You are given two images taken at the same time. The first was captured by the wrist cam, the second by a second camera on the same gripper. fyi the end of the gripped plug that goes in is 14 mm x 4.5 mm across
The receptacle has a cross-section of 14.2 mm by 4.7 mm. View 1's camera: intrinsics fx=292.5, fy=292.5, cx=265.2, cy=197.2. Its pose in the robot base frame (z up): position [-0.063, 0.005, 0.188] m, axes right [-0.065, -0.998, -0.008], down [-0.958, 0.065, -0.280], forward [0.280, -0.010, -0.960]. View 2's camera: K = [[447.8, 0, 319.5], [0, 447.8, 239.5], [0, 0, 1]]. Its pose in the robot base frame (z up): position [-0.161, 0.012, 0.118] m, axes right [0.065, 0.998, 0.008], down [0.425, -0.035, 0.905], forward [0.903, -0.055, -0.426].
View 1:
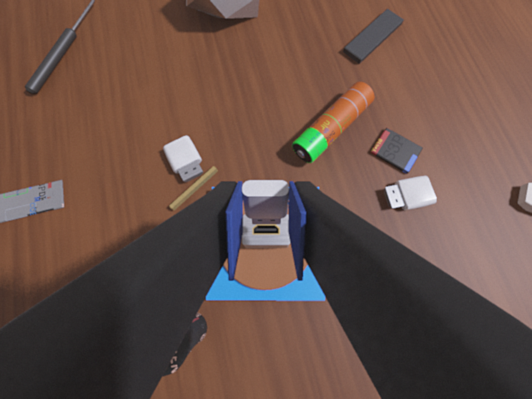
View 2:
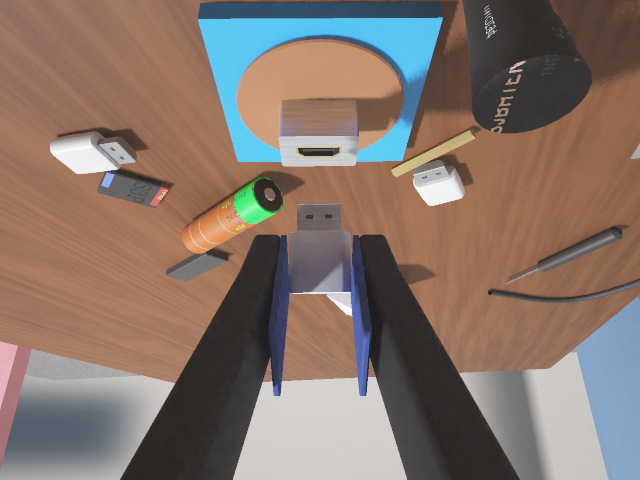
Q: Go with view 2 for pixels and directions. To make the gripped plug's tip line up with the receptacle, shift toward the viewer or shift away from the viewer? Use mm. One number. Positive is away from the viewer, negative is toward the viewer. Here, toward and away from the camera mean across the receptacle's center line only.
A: -0.7
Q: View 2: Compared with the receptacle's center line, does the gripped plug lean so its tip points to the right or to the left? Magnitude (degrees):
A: 0°
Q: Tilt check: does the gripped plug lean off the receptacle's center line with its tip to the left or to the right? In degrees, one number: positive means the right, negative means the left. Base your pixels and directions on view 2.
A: 0
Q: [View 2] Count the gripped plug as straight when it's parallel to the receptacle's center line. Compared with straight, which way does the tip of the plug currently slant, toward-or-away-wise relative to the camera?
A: Toward the camera
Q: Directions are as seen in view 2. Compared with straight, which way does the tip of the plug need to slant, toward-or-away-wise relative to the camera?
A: Away from the camera
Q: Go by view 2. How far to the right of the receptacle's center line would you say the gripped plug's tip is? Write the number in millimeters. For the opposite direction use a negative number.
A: -0.2
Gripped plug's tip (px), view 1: (266, 220)
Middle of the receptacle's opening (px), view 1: (266, 229)
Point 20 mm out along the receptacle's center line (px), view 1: (266, 222)
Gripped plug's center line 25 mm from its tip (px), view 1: (265, 192)
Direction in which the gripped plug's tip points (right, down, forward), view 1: [0.02, 0.54, 0.84]
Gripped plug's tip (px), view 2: (318, 205)
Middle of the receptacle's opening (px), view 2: (318, 151)
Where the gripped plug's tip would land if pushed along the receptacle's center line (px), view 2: (318, 153)
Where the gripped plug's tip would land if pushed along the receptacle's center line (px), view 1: (266, 228)
